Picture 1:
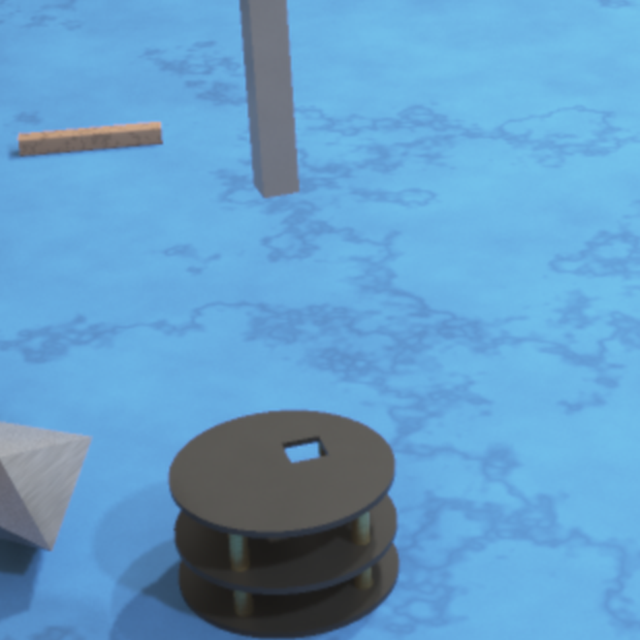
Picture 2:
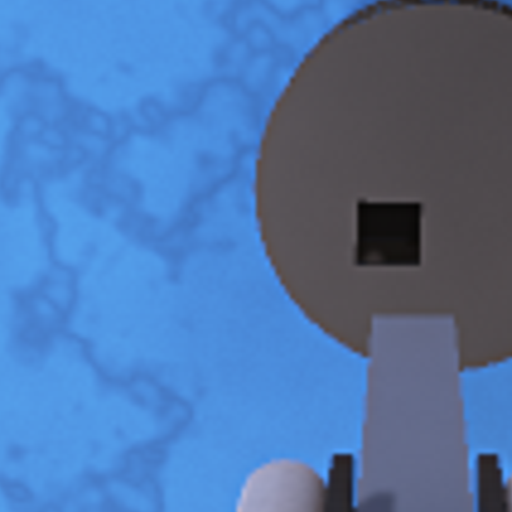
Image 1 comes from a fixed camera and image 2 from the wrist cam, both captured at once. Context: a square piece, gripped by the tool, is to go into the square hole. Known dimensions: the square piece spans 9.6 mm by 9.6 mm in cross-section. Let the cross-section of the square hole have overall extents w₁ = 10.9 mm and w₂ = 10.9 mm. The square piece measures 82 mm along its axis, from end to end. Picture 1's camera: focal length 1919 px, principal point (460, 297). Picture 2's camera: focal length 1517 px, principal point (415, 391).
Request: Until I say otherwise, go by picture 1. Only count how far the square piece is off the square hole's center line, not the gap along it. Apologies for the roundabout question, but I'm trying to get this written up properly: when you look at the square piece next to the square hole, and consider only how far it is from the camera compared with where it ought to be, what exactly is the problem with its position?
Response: It's too close to the camera
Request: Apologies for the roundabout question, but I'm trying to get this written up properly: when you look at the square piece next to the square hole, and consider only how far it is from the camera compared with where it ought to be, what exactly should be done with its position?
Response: Move it farther from the camera
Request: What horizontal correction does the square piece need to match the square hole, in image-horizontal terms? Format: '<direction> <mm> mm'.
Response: right 3.1 mm
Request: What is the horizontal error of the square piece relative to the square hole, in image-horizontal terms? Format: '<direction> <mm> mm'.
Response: left 3.1 mm
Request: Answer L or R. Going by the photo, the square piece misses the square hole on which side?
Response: L
